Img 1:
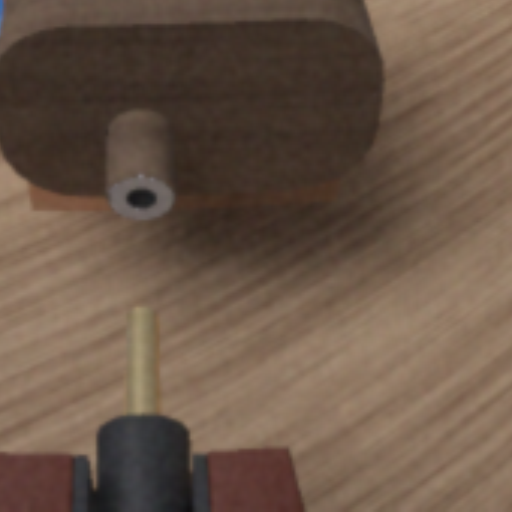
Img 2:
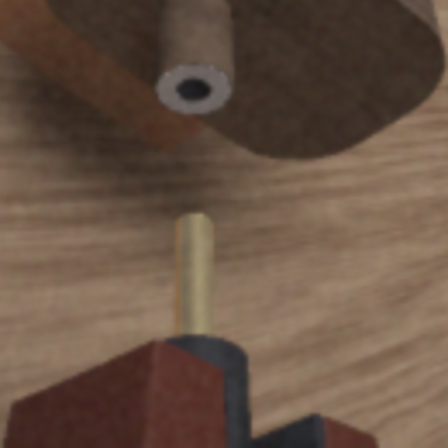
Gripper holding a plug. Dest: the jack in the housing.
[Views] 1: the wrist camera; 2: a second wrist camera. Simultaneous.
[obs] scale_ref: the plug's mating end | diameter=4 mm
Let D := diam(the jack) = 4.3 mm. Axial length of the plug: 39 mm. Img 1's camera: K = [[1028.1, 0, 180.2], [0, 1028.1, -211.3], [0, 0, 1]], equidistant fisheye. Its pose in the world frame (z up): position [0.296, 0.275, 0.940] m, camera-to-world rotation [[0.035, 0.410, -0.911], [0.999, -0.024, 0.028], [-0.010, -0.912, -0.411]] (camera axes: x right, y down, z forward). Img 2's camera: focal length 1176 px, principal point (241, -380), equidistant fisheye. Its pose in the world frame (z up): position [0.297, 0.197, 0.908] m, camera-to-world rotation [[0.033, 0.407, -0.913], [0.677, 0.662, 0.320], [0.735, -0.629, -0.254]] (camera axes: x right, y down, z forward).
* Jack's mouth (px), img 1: (141, 198)
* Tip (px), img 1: (142, 313)
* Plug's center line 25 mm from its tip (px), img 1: (144, 488)
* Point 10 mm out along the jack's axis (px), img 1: (141, 253)
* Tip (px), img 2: (194, 220)
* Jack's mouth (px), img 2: (193, 89)
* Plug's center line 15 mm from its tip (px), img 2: (194, 335)
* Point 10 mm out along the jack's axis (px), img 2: (193, 152)
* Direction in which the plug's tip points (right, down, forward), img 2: [-0.03, -0.41, 0.91]
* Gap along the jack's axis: 19.9 mm
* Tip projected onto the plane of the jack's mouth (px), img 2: (193, 89)
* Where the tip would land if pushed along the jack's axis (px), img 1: (141, 198)
